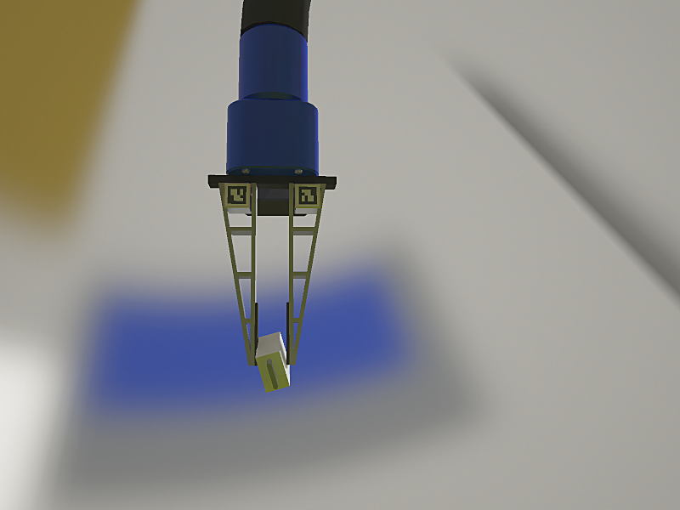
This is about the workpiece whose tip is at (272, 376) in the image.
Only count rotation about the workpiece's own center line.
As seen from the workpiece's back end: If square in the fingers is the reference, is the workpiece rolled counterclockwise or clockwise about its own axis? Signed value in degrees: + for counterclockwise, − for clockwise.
-15

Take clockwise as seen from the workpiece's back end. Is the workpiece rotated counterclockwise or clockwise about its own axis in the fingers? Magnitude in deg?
clockwise, 15 degrees
